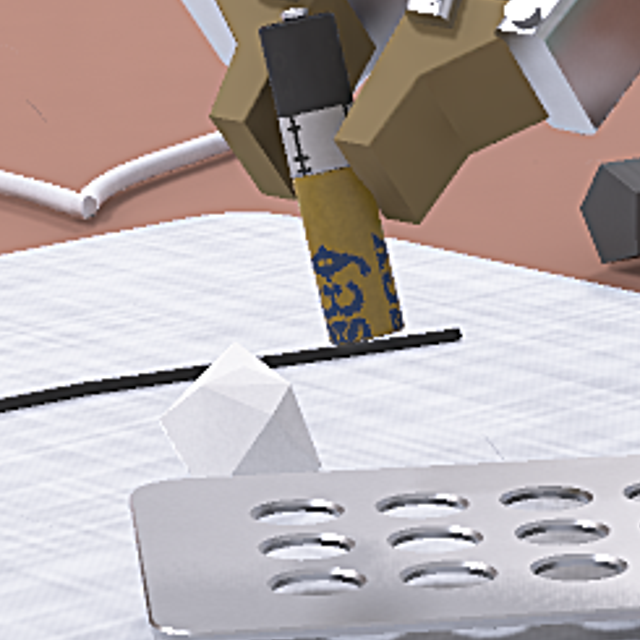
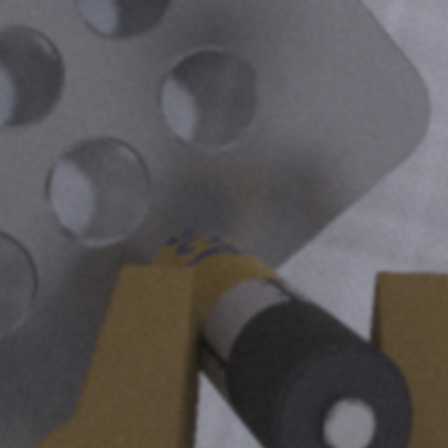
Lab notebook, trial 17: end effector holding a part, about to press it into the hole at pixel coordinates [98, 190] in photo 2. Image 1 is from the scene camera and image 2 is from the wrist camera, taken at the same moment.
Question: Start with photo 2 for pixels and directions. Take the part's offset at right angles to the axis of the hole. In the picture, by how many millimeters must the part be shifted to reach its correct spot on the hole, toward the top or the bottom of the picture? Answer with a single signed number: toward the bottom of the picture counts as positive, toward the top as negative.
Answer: -6.3 mm

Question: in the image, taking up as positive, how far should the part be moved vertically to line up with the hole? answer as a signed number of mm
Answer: +6.3 mm

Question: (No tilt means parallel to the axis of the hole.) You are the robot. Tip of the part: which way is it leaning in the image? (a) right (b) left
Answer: b

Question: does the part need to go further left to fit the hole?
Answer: yes
